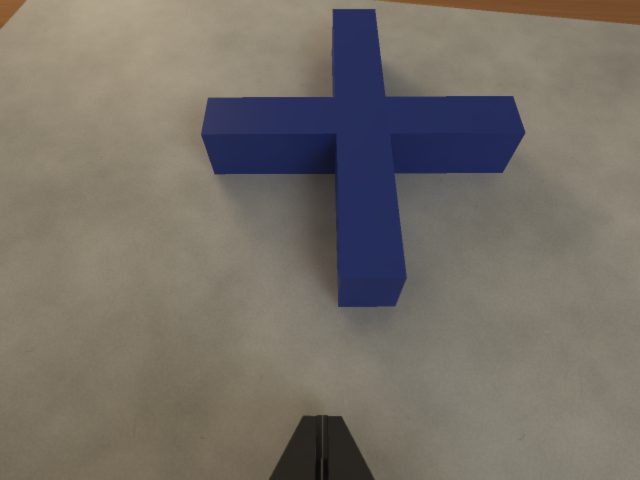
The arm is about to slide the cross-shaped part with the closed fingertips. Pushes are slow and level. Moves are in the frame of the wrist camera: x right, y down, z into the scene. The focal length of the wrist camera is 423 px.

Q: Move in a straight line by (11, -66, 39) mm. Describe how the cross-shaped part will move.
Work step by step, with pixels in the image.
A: The push goes from (322, 425) to (349, 224).
In the image, it goes mostly up.
The center of mass is at (359, 136). Projected to the push's height, it's at (358, 144).
The push's line passes through the center of mass.
Pushing up, through the center of mass, slides it with almost no turn.
Answer: It slides along with almost no turn.
